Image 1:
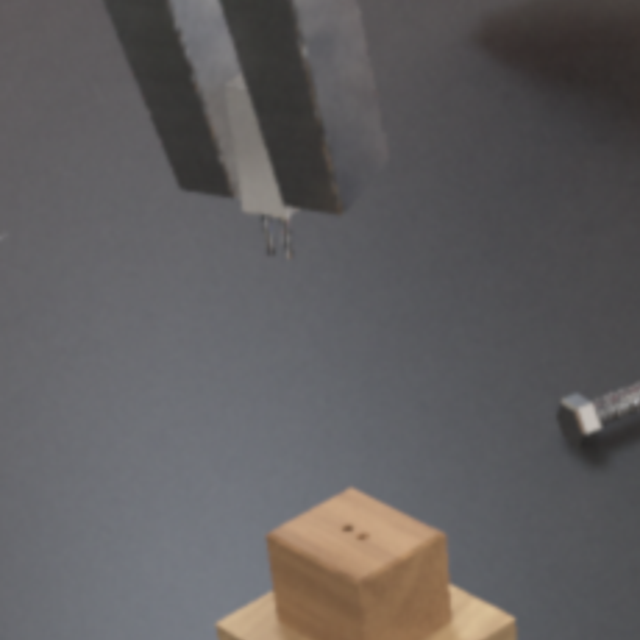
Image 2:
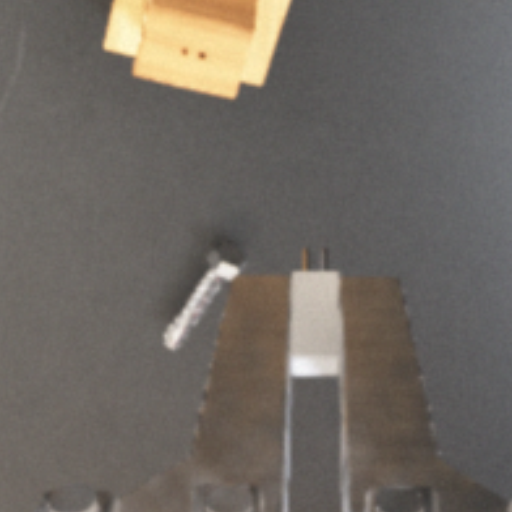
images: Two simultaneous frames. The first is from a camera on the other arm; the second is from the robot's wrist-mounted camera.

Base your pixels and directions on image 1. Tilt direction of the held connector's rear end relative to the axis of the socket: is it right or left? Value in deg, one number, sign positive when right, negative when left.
-1
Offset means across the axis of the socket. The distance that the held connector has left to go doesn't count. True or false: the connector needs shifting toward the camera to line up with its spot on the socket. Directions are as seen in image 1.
True
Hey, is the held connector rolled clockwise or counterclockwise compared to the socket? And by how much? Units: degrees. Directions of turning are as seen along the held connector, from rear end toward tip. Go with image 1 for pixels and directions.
Hard to tell from this view: somewhere between 9° counterclockwise and 37° counterclockwise. A closer look or another angle would help.
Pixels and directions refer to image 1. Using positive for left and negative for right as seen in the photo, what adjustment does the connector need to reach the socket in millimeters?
-4.9 mm
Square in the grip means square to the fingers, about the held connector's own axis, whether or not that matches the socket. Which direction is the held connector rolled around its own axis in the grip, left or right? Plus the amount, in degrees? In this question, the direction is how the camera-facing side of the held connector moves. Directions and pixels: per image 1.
Can't tell exactly from this view: somewhere between 24° left and 3° right. I'd look again from closer, or from another side.
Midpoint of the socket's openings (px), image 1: [354, 532]
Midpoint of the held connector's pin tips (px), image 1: [280, 255]
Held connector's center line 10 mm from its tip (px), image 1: [268, 175]
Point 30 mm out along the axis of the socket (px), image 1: [329, 285]
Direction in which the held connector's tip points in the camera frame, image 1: [0.08, 0.85, 0.51]
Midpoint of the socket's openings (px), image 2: [192, 54]
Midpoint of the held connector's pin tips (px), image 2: [315, 250]
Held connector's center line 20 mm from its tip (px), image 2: [315, 359]
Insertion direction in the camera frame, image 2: [0.02, -0.63, 0.77]
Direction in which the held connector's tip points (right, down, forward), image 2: [0.01, -0.61, 0.79]
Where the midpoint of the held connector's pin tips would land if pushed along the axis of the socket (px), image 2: [316, 143]
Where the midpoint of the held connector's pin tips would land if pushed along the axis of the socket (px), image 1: [301, 432]
